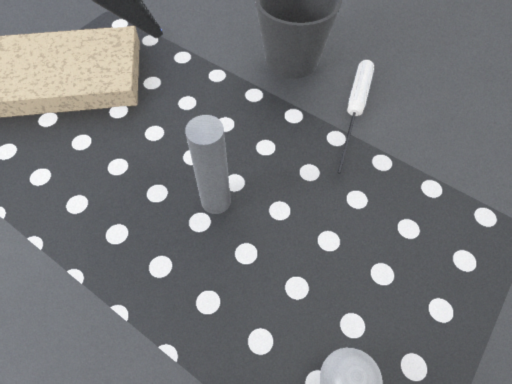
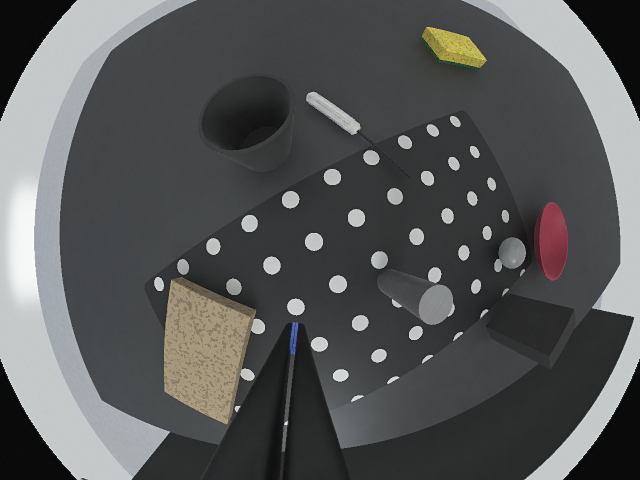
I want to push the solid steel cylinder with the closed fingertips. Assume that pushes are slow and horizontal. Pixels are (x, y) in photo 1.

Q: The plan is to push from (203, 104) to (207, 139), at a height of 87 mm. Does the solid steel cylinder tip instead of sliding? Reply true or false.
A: true
